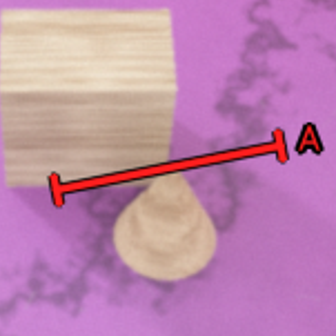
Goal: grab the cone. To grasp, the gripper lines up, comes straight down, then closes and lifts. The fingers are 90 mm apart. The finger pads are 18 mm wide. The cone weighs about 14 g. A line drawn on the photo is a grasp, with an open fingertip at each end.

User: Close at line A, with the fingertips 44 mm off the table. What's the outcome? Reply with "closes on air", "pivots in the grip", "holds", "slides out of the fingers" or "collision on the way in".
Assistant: holds
